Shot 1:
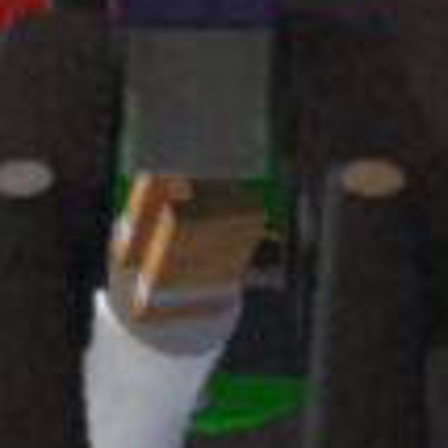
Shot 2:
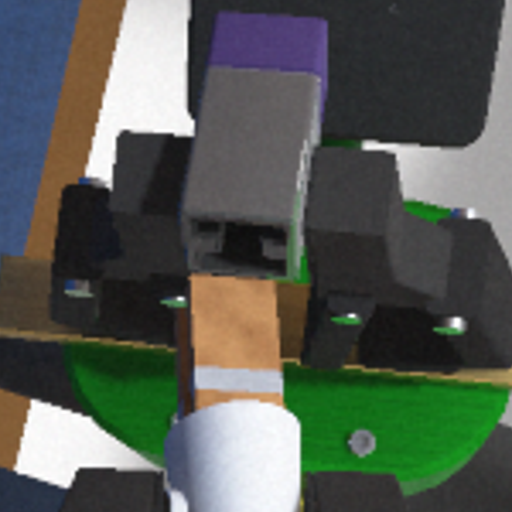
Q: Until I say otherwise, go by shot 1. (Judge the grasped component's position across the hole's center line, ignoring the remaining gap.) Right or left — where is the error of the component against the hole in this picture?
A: Right

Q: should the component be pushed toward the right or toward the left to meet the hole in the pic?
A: toward the left

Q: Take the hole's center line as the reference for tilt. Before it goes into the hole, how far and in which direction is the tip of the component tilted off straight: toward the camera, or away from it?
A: 4.2° toward the camera

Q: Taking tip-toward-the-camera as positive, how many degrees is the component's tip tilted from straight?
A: 4.2 degrees

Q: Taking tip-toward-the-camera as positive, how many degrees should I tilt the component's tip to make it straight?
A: -4.2 degrees

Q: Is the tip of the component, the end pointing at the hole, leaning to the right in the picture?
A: Yes

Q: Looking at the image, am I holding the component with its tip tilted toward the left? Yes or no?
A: No

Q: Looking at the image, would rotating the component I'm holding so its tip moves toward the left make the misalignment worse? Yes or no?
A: No

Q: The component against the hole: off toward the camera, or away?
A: toward the camera

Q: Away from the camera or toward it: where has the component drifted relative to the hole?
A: Toward it
